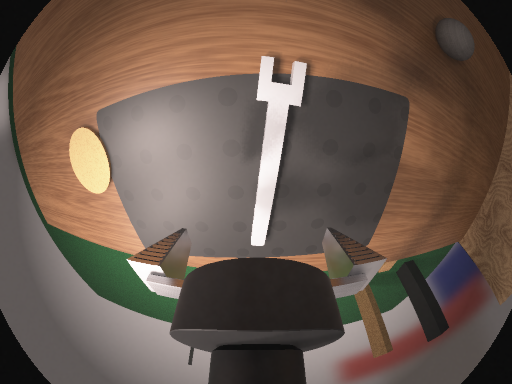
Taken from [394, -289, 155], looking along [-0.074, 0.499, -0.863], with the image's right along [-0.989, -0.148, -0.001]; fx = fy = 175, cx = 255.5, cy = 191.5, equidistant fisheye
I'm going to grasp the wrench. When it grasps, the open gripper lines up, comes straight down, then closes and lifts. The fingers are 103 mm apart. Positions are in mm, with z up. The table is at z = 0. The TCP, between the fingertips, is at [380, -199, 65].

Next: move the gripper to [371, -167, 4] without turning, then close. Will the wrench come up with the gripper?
Yes

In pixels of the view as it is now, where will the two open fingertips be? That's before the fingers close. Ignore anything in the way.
[214, 219] and [305, 218]

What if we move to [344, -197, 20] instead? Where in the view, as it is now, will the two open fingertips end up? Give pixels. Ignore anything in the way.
[239, 210] and [340, 208]

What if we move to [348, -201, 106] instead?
[223, 289] and [379, 274]
